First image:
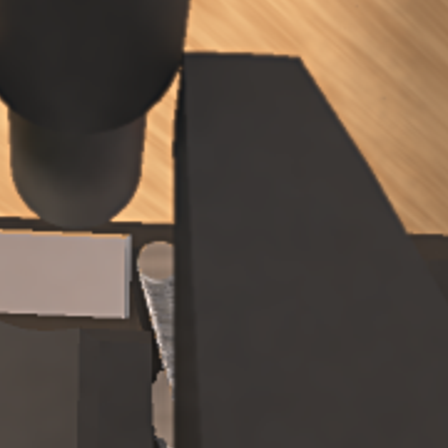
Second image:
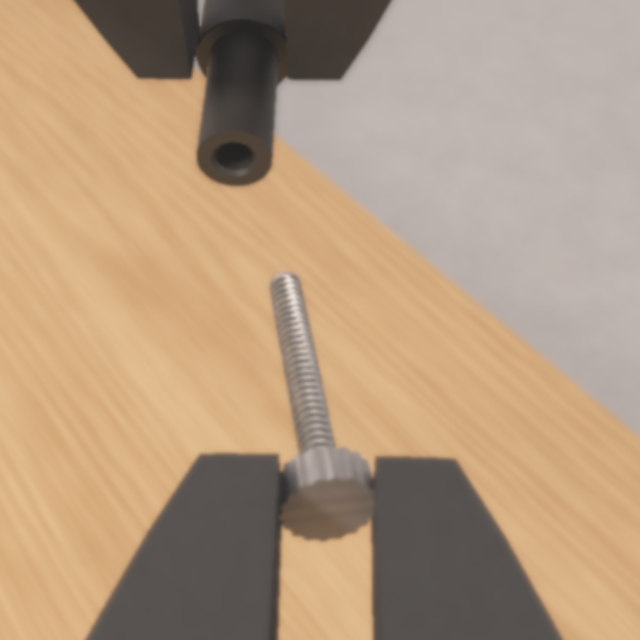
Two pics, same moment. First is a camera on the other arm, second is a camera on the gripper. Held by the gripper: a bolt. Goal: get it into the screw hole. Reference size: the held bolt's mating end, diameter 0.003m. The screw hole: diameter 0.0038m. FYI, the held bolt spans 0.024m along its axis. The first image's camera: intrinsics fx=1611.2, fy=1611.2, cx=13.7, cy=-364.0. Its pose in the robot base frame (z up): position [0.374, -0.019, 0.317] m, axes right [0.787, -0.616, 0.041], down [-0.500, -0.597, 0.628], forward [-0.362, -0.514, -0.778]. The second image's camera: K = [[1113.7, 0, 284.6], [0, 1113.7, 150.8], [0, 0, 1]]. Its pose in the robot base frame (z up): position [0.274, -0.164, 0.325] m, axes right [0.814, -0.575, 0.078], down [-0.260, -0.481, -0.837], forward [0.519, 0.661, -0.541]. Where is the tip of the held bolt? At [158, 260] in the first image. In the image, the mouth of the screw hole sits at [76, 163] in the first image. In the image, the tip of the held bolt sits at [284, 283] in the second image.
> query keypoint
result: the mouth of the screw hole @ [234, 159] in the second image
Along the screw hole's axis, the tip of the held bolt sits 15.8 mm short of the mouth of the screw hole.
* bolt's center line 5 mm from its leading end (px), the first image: [167, 297]
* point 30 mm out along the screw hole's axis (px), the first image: [72, 329]
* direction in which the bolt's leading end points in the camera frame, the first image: [-0.18, -0.74, -0.64]
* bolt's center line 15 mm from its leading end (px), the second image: [309, 410]
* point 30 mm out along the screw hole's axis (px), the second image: [208, 416]
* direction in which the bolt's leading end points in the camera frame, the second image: [-0.13, -0.57, 0.81]
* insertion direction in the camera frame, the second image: [0.04, -0.68, 0.73]
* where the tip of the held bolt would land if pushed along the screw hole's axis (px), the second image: [290, 161]
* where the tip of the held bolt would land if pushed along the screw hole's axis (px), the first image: [171, 163]

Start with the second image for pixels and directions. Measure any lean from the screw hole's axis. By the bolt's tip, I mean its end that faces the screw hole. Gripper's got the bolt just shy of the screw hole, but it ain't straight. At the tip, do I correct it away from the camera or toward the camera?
Toward

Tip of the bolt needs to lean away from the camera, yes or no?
No

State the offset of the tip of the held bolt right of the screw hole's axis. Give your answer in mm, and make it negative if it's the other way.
6

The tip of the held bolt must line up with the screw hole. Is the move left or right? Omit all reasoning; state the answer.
left

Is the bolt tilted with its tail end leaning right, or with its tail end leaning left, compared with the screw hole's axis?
right

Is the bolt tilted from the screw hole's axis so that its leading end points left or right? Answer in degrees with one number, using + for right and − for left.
-9
